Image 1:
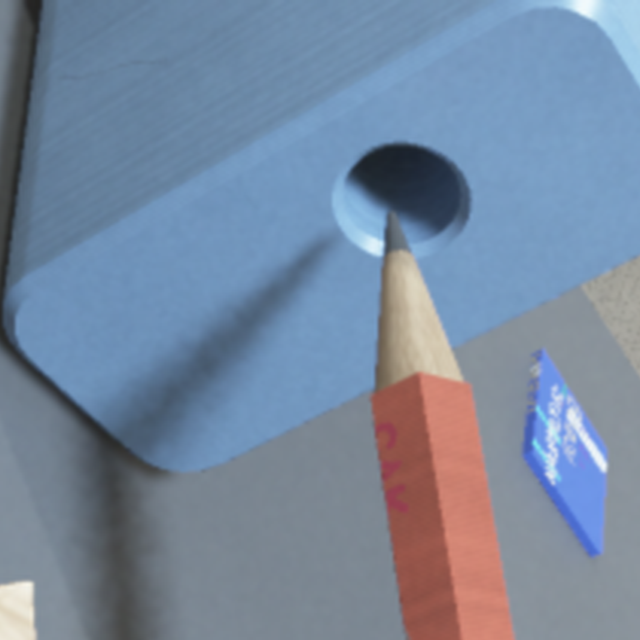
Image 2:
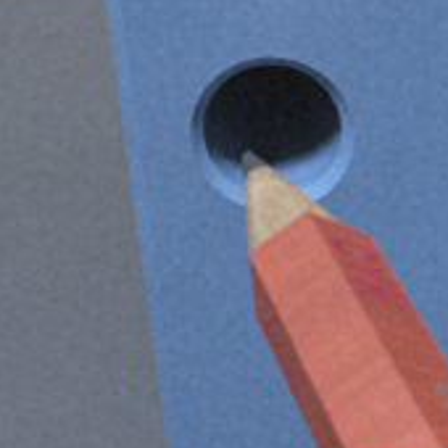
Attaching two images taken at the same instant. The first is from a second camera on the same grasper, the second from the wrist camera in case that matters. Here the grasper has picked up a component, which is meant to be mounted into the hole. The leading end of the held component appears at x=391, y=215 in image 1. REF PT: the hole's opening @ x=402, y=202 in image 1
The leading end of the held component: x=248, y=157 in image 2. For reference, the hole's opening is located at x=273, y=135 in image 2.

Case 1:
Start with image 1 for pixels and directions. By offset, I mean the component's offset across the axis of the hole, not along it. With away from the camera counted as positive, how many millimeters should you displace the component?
1.7 mm
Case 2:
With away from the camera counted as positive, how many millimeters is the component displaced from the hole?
-1.7 mm
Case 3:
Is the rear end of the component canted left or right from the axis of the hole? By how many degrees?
right, 6°
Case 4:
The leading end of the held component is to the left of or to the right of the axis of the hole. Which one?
left
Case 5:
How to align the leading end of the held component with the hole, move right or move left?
right
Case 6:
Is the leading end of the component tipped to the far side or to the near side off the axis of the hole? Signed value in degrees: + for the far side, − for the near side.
-10
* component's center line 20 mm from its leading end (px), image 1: x=420, y=398
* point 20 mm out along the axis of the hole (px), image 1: x=406, y=354
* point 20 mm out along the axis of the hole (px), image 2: x=278, y=248
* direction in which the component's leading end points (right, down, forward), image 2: [-0.32, -0.57, 0.76]
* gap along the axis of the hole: 3.9 mm
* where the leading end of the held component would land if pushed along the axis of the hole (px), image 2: x=248, y=137
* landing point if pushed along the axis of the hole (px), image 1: x=390, y=187
